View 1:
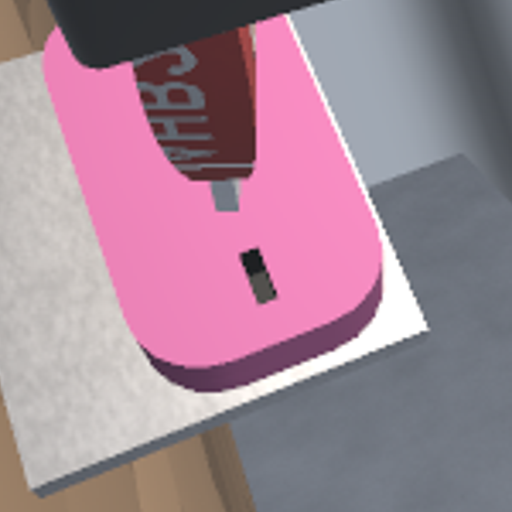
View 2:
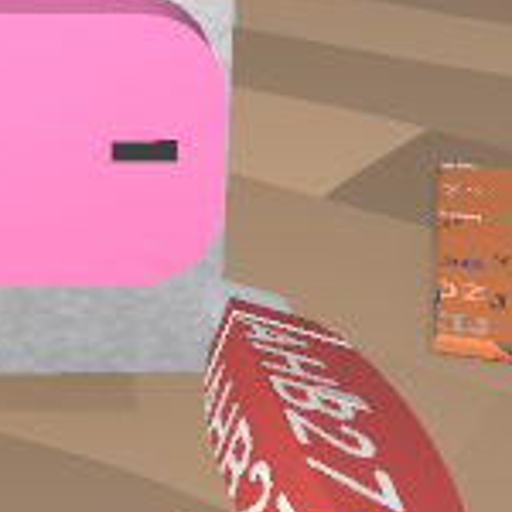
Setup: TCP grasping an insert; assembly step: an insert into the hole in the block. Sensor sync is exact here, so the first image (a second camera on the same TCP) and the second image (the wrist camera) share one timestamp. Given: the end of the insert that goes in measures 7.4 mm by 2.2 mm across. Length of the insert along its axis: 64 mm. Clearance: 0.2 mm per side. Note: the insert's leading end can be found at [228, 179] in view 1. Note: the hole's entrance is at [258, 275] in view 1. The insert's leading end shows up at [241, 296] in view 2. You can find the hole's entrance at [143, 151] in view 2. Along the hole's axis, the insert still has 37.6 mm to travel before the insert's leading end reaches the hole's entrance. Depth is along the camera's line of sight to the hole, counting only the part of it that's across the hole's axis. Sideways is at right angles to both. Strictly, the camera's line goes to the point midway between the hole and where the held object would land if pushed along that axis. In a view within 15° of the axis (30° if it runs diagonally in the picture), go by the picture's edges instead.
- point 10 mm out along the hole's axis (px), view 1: [248, 244]
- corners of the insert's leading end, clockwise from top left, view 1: [217, 147], [240, 146], [240, 213], [216, 213]
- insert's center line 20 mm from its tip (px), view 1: [208, 80]
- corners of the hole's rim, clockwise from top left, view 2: [110, 141], [177, 140], [176, 162], [110, 162]
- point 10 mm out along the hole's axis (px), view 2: [152, 182]
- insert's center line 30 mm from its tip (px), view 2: [331, 468]
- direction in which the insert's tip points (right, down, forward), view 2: [-0.05, -0.26, 0.96]
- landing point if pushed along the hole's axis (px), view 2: [188, 154]
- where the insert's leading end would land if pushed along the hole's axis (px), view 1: [269, 312]
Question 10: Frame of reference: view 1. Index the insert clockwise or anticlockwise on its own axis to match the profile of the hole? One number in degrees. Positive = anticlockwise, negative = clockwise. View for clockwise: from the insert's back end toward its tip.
+19
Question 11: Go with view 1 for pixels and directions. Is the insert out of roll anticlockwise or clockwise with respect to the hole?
clockwise
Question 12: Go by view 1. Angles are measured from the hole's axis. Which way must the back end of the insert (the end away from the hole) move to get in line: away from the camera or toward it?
Away from the camera
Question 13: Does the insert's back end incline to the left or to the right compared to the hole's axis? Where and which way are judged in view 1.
right
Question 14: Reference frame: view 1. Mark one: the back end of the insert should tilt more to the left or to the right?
left
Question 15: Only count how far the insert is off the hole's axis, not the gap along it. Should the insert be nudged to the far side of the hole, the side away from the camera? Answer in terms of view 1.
Yes
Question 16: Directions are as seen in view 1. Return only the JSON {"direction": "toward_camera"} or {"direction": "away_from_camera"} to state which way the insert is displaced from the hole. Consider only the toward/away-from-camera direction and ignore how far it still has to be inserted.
{"direction": "toward_camera"}
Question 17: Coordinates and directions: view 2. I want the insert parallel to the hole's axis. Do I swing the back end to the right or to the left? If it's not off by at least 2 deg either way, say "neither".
left
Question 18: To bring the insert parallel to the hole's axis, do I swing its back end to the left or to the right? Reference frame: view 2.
left
